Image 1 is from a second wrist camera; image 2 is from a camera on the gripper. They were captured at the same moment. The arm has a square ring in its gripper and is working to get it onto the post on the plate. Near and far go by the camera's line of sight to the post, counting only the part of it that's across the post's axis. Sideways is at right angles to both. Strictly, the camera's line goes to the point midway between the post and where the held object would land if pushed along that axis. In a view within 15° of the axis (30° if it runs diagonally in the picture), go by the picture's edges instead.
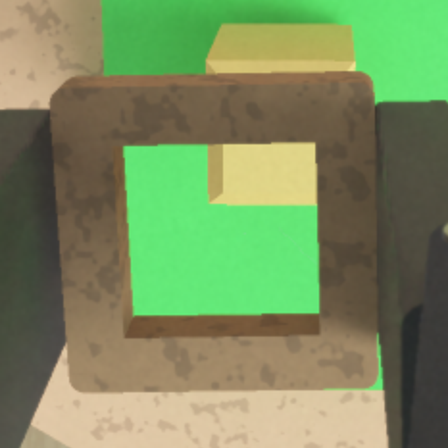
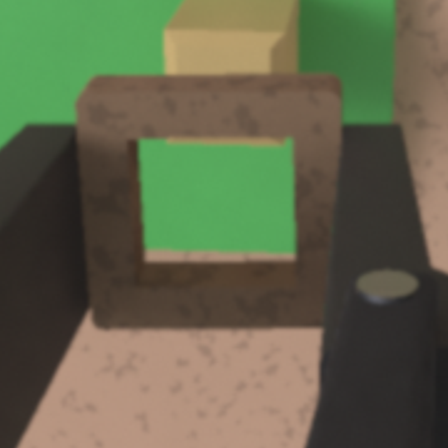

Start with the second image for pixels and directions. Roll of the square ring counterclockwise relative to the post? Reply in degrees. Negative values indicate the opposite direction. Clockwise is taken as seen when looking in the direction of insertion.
+2

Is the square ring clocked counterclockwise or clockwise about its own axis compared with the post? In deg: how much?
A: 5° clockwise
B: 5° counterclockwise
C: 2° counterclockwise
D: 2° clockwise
C

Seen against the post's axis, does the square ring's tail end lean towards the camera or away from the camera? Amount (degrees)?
1° away

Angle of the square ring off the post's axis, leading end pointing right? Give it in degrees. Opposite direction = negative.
-1
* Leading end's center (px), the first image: [223, 223]
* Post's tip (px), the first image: [280, 137]
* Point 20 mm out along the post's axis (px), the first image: [274, 179]
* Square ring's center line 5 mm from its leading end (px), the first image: [219, 237]
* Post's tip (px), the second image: [223, 92]
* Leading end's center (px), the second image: [219, 190]
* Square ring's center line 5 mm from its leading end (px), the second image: [214, 208]
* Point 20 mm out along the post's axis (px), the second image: [203, 139]
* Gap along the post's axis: 0.0371 m
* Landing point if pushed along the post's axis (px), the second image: [252, 93]
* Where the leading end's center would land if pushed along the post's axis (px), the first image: [244, 137]
